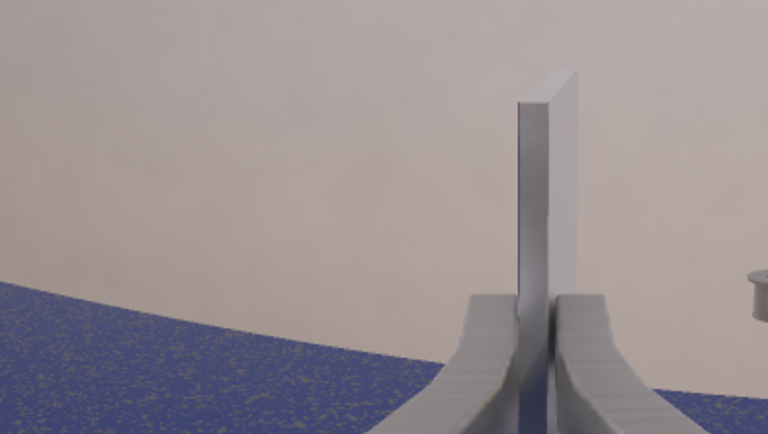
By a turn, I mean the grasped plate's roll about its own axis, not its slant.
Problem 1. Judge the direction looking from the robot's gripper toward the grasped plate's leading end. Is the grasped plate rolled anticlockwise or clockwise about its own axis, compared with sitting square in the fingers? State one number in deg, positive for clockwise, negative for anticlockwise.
0

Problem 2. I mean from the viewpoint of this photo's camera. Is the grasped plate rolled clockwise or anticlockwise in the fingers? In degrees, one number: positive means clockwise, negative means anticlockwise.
0

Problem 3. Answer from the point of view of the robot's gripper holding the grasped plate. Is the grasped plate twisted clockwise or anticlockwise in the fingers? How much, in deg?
0°
